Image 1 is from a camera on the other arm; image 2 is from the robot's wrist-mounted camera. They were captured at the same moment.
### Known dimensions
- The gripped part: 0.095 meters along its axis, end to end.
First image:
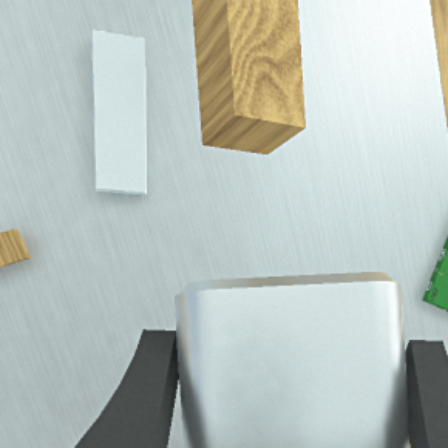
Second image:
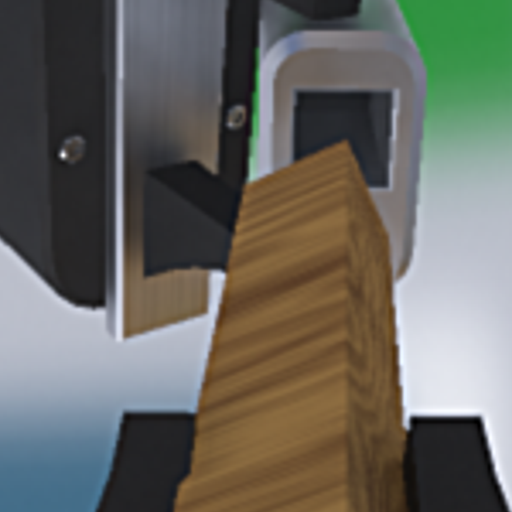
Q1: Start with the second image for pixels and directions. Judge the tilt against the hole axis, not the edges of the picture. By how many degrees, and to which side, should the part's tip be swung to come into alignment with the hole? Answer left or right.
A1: 3 degrees, left
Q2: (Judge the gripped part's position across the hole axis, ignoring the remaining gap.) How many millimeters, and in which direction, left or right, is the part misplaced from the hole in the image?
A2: 4.9 mm, left
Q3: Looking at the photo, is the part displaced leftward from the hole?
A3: Yes
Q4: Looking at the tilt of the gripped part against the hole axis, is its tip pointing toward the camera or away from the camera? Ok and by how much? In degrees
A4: away, 1°
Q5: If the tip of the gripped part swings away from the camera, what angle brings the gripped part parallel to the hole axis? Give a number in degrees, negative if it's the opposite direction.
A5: -1
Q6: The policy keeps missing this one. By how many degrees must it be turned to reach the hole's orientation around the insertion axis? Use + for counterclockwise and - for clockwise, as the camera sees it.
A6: -26°
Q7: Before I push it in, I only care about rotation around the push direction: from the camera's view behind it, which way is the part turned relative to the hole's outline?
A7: Counterclockwise
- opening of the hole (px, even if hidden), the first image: x=257, y=287
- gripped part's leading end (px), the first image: x=252, y=136
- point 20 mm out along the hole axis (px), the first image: x=250, y=187
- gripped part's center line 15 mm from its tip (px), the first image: x=247, y=55
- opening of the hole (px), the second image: x=342, y=140
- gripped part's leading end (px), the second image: x=318, y=210
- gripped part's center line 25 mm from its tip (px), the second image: x=313, y=288
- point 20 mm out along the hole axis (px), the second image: x=350, y=185
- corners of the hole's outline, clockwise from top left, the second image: x=294, y=90, x=394, y=91, x=388, y=188, x=292, y=187
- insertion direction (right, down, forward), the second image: [-0.01, -0.53, 0.85]
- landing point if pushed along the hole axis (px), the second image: x=311, y=145
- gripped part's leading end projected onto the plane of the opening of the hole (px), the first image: x=262, y=283
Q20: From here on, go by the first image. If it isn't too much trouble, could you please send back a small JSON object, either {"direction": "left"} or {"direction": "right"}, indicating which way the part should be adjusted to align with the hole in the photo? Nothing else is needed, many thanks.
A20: {"direction": "left"}
